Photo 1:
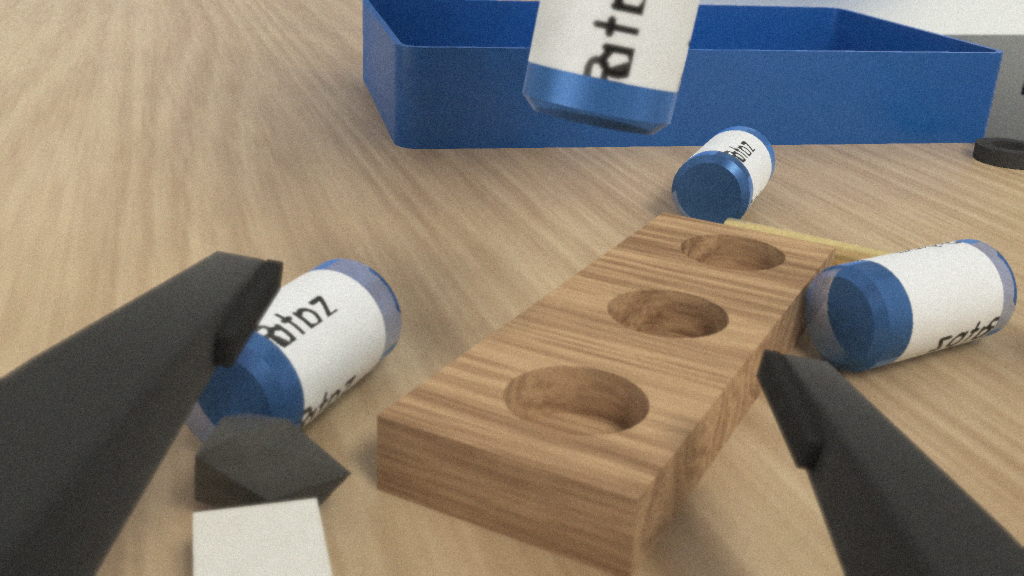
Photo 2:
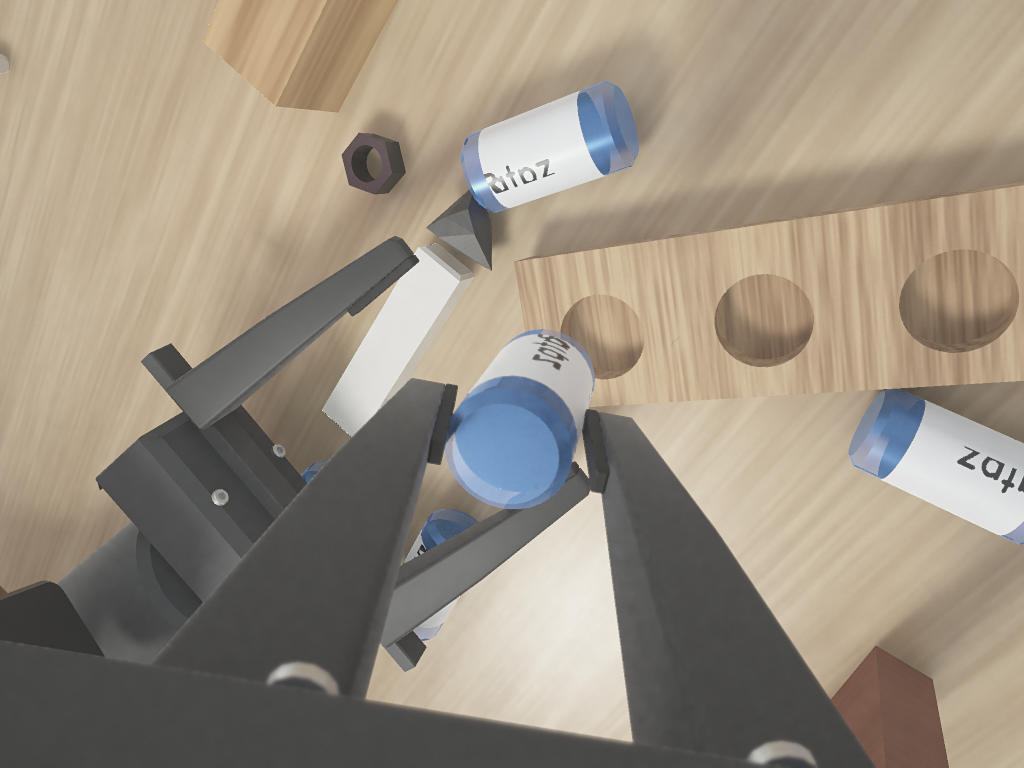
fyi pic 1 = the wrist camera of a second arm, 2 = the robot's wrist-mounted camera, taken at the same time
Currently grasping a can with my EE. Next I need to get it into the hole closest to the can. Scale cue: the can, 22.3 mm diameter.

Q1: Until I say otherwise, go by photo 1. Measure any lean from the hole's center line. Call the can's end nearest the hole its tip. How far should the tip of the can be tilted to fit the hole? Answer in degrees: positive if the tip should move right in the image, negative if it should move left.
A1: +8°

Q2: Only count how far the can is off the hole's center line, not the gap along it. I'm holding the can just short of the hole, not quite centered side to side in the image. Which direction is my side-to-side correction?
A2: Rightward.

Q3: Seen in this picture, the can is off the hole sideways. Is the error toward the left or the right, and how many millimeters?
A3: Toward the left, 0.7 mm

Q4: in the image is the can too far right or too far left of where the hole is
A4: too far left

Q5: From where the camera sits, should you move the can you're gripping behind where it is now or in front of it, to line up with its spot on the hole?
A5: In front

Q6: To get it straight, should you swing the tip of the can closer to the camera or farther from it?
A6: farther

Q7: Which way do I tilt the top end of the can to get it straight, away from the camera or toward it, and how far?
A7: Toward the camera, 8 degrees
